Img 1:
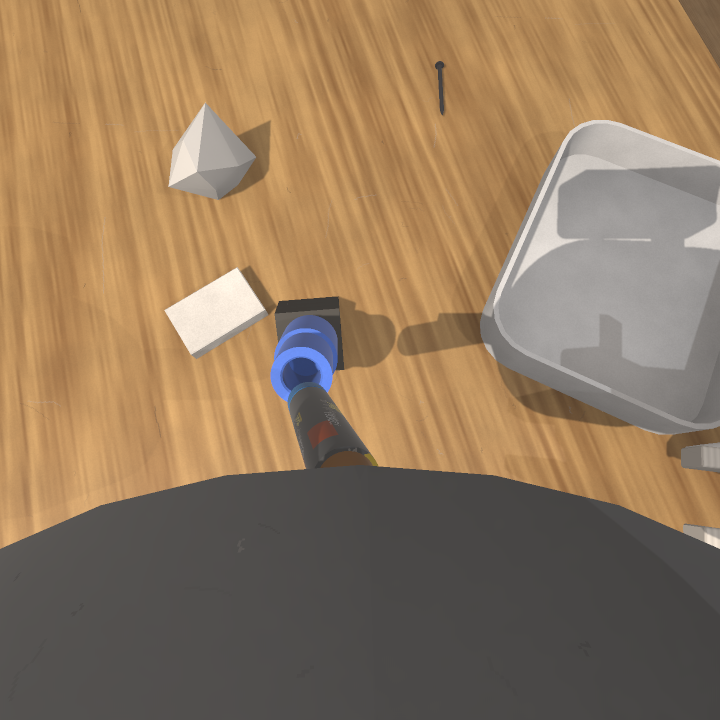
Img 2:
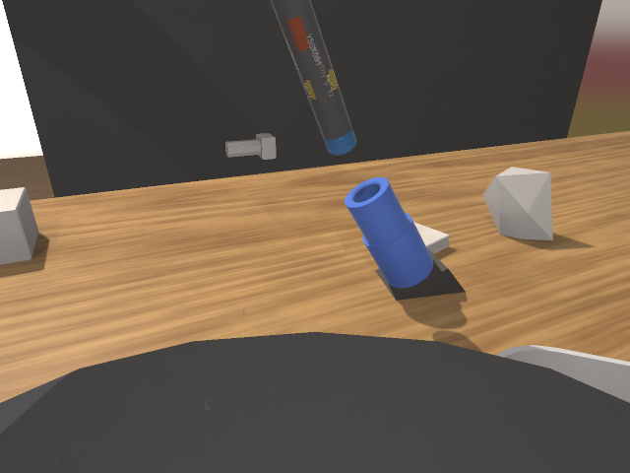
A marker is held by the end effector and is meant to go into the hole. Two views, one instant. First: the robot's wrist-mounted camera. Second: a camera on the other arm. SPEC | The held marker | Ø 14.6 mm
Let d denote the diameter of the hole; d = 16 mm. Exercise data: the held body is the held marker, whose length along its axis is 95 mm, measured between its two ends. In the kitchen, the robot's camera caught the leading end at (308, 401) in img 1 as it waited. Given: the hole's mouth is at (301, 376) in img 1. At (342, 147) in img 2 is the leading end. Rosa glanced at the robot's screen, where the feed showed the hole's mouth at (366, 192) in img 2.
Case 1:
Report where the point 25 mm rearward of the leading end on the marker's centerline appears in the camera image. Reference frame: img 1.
(317, 420)
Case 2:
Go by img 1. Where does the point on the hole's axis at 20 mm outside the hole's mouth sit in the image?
(297, 393)
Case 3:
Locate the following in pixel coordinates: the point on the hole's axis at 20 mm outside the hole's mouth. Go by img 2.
(348, 161)
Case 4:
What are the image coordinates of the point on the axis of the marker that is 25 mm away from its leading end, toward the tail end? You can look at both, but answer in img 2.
(326, 101)
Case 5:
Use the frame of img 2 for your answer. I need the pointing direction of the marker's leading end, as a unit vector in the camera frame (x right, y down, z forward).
[0.34, 0.70, 0.62]
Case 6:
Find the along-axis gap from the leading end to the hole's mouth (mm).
30 mm
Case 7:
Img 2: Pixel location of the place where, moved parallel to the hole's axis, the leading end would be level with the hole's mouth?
(369, 194)
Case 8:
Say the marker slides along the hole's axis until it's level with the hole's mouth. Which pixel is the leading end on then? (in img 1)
(312, 375)
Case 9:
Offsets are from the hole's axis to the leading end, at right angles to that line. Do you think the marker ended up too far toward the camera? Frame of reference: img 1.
Yes
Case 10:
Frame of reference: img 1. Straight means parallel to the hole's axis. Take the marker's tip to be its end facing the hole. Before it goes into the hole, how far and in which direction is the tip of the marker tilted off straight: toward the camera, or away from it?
9.9° away from the camera
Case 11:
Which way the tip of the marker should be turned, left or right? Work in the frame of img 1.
It should be turned to the right.
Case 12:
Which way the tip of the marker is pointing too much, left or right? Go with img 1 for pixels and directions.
It points too much to the left.
